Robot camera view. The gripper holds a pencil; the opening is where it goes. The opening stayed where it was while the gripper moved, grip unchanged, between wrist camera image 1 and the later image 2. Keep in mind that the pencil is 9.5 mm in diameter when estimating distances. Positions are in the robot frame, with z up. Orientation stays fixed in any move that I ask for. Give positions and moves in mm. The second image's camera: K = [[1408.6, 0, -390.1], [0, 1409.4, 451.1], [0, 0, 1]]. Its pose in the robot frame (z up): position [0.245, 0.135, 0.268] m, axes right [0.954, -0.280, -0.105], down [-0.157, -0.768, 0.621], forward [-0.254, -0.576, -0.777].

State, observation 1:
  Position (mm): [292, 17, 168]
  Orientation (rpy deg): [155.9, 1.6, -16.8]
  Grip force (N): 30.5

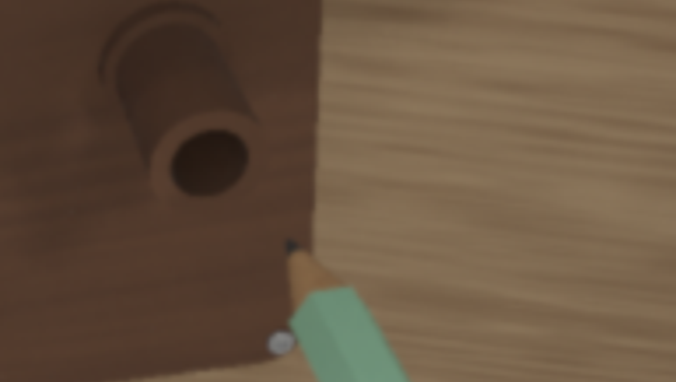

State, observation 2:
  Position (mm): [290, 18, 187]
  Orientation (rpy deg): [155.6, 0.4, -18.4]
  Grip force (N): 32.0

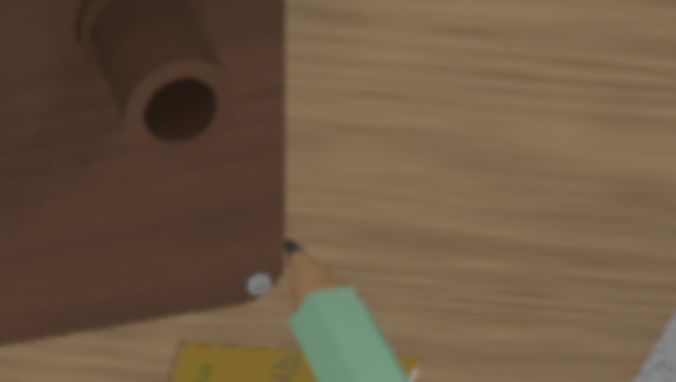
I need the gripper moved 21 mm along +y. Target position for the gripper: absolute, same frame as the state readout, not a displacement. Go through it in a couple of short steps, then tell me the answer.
Now at [290, 18, 187]
Move by [0, 21, 0]
x: 290 + 0 = 290
y: 18 + 21 = 39
z: 187 + 0 = 187
=> [290, 39, 187]

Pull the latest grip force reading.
32.0 N

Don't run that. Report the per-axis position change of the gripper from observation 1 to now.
[-2, 1, 19]
